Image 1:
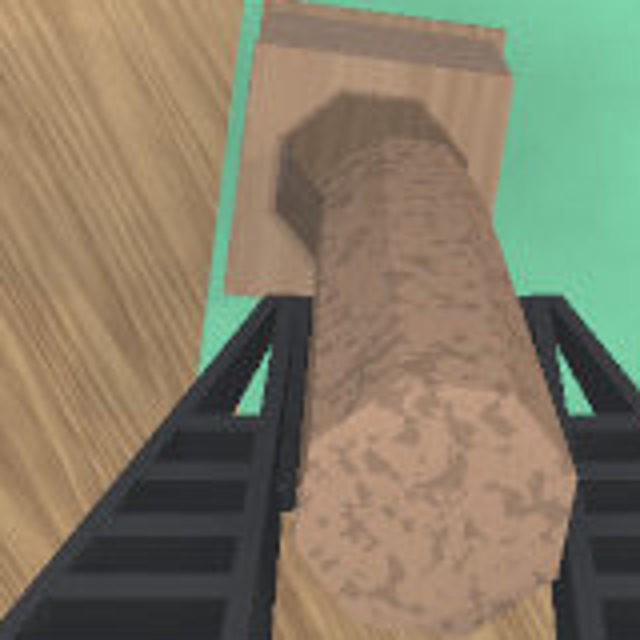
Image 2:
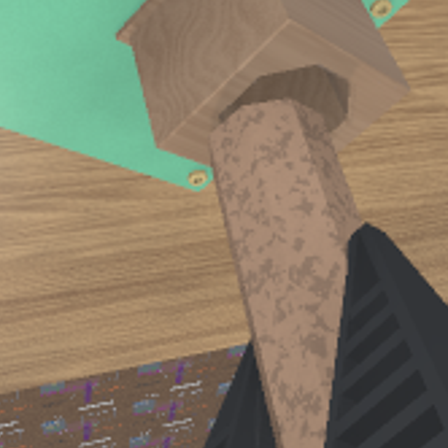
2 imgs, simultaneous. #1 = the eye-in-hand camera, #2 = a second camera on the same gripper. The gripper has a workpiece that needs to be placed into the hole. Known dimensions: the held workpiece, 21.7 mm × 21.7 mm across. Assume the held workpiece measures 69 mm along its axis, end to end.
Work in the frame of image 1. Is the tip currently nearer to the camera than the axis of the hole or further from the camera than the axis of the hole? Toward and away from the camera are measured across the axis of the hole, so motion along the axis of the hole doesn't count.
further
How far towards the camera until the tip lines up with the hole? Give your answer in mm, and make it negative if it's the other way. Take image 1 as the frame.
3.3
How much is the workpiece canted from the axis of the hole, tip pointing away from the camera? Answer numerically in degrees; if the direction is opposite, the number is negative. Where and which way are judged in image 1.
-2
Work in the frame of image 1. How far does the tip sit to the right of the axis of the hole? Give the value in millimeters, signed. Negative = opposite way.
4.6
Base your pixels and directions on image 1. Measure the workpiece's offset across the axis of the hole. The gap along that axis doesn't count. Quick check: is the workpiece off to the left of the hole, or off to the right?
It's off to the right.
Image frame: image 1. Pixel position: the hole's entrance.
[367, 187]
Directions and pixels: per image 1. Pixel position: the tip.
[400, 214]
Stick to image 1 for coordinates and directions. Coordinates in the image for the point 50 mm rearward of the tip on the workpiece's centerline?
[421, 395]
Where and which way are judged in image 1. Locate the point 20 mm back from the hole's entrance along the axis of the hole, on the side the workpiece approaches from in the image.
[365, 234]
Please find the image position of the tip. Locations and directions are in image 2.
[265, 140]
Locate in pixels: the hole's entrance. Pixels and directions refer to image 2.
[289, 119]
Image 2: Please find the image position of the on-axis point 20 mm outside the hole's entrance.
[322, 201]
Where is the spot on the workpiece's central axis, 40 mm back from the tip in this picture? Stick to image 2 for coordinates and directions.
[324, 331]
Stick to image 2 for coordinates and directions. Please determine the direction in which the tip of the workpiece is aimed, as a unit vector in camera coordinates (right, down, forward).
[-0.27, -0.70, 0.66]
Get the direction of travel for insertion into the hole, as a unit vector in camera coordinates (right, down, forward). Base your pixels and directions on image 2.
[-0.31, -0.70, 0.65]
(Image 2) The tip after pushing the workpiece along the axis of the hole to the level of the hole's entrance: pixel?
[262, 131]
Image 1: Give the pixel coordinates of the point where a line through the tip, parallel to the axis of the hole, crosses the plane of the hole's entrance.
[400, 209]
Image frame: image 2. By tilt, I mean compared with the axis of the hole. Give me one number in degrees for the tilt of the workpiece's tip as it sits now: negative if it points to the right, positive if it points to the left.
-2°
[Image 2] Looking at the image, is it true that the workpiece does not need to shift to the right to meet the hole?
No
